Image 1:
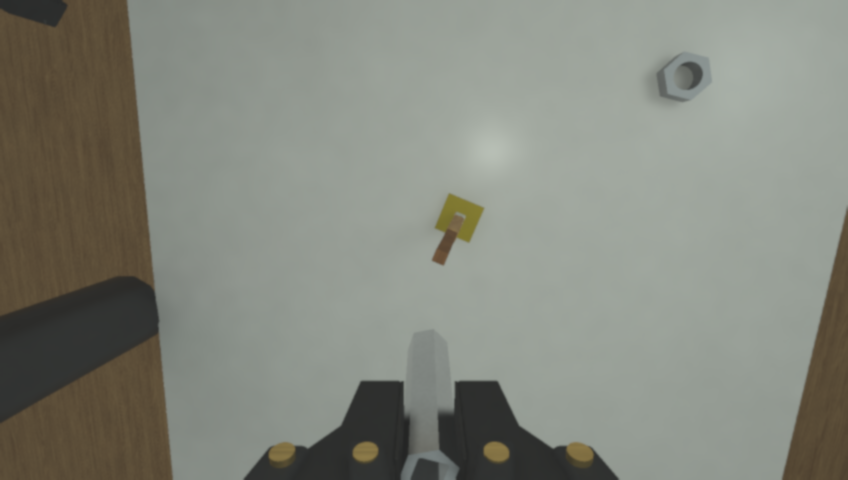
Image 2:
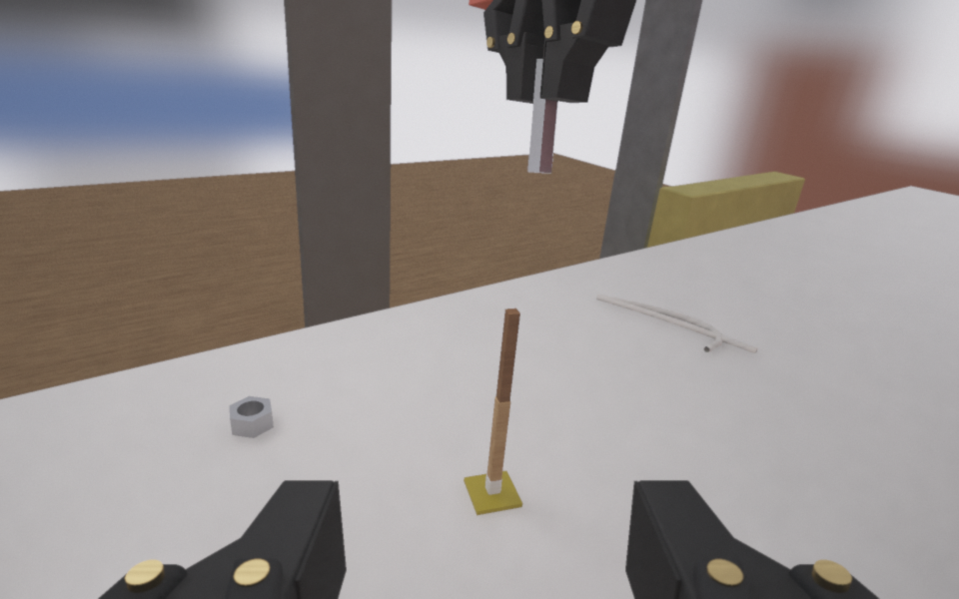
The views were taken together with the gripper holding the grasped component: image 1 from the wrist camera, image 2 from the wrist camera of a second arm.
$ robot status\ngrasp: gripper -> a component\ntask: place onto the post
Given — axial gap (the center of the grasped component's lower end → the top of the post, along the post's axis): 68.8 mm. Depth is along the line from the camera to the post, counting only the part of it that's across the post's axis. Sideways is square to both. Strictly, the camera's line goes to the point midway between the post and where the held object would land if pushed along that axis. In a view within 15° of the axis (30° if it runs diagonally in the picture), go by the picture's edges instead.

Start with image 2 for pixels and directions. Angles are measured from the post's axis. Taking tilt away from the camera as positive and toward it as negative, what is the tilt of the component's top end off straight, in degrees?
+10.5°
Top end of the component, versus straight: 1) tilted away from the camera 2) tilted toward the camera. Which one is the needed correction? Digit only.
2
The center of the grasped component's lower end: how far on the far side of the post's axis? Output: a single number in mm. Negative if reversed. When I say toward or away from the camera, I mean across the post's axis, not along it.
11.2
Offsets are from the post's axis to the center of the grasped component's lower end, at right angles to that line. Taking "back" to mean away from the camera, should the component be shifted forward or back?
forward
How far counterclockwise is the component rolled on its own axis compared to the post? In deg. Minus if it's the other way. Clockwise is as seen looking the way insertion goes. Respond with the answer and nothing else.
3.6
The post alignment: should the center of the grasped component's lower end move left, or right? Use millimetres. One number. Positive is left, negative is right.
5.2
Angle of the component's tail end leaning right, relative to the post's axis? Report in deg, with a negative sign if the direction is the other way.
-1.8
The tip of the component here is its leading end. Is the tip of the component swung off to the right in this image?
Yes.
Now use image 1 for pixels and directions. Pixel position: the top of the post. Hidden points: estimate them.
(440, 257)
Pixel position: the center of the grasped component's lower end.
(427, 345)
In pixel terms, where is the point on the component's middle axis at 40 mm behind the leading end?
(428, 439)
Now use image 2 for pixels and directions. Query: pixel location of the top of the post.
(512, 311)
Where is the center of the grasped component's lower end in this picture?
(539, 172)
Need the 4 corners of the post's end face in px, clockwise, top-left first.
(504, 308), (516, 308), (520, 313), (509, 314)
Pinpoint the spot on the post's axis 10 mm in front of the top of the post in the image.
(514, 293)
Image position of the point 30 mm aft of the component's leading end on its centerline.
(545, 105)
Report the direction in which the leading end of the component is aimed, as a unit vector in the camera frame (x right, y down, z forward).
[-0.06, 0.97, 0.25]
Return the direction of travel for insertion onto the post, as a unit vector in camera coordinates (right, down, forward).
[-0.08, 0.90, 0.42]
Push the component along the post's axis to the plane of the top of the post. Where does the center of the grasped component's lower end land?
(523, 303)
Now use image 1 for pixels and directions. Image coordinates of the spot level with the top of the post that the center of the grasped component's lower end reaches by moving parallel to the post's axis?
(448, 281)
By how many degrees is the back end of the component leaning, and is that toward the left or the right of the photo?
10.3°, toward the right.
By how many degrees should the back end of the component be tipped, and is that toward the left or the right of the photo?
10.3°, toward the left.
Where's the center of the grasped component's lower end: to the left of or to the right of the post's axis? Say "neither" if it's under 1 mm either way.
right
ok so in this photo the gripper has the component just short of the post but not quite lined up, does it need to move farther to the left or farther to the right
farther to the left
